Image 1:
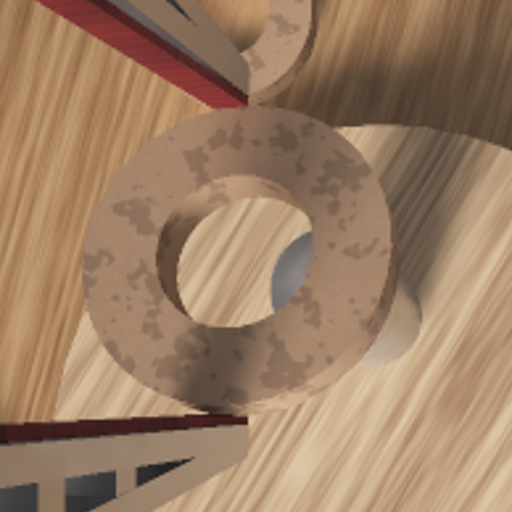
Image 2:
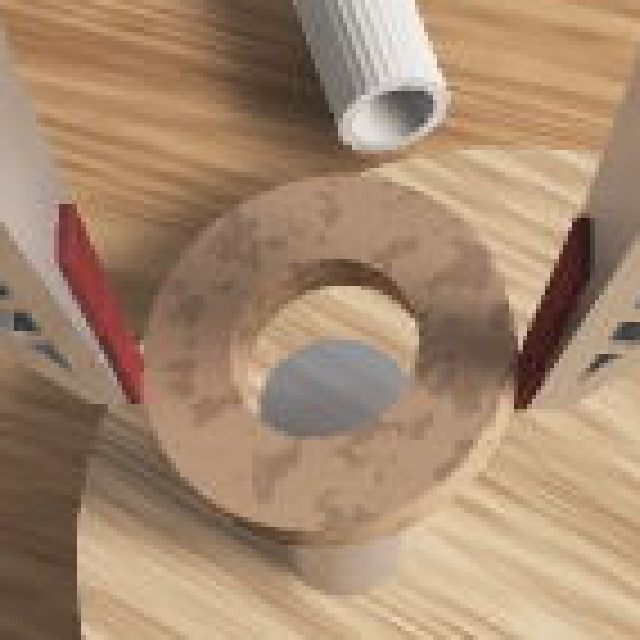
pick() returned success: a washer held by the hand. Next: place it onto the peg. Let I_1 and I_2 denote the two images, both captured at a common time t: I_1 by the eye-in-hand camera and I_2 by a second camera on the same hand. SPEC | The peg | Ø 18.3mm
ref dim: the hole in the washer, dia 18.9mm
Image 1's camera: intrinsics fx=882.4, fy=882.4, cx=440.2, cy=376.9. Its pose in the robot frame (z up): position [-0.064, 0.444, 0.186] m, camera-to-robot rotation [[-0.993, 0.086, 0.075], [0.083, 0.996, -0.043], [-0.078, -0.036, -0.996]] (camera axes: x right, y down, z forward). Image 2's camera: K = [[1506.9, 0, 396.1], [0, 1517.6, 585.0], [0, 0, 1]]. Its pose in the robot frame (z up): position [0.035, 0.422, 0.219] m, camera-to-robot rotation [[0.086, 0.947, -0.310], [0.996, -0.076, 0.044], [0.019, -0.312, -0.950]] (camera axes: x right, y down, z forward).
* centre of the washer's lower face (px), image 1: (250, 268)
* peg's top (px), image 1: (331, 288)
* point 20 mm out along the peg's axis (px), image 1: (298, 266)
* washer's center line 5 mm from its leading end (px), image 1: (236, 253)
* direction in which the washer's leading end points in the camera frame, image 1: [0.13, 0.24, 0.96]
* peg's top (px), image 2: (338, 409)
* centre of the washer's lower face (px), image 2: (336, 371)
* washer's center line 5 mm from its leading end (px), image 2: (325, 351)
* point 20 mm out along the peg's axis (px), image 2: (334, 327)
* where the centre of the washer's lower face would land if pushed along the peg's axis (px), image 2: (340, 454)
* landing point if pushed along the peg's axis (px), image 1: (293, 291)
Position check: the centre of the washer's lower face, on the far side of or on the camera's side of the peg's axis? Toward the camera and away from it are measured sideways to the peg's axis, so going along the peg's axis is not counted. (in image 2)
camera's side
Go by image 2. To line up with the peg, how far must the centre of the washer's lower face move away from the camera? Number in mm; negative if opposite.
5.6
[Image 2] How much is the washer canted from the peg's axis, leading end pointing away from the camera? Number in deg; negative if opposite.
2
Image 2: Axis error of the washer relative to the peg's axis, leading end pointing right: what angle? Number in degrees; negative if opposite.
12
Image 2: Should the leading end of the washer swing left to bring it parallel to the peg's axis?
yes
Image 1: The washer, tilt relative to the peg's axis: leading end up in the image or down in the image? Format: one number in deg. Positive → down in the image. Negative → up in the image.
12
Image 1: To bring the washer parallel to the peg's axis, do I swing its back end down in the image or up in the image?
down
